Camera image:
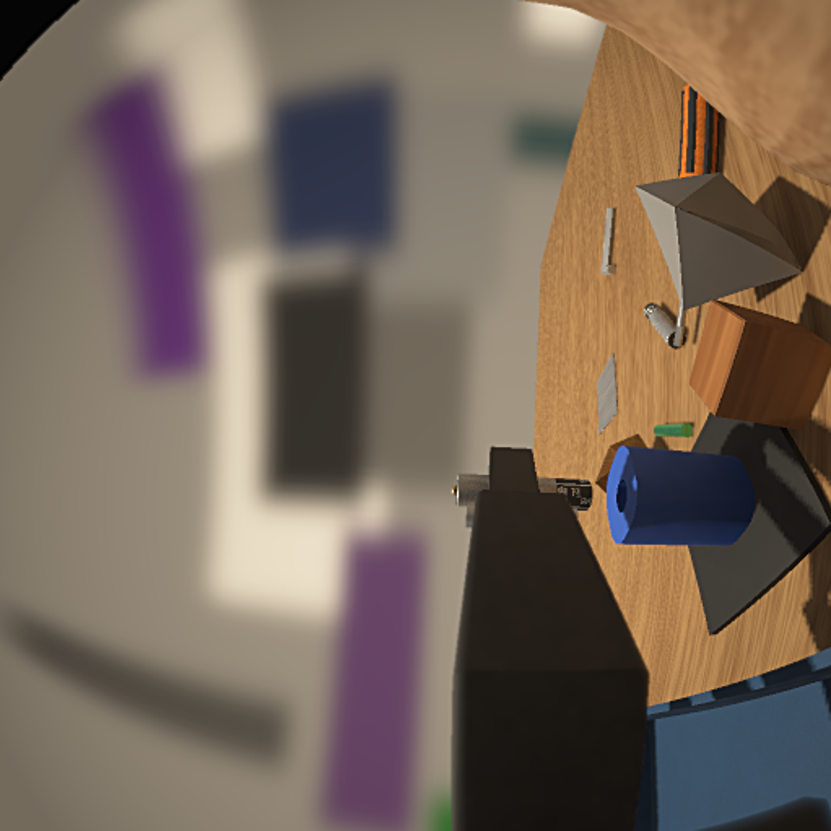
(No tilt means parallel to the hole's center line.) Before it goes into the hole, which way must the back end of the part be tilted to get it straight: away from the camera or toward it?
The back end must be tilted 6° away from the camera.

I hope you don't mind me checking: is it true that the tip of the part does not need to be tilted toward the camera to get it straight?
No
